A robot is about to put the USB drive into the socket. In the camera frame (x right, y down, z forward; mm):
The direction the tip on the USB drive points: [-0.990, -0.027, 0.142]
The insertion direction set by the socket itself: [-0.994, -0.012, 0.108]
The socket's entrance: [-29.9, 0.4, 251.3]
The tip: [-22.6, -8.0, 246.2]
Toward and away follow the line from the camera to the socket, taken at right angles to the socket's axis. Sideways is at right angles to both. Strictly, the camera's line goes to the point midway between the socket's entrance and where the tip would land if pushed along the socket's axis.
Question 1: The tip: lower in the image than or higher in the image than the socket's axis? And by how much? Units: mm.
higher, 8.6 mm
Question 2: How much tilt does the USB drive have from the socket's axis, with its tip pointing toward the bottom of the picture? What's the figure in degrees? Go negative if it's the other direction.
-1
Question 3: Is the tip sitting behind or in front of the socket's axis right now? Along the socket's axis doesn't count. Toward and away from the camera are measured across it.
in front
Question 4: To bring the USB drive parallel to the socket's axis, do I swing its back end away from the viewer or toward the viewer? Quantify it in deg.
away, 2°
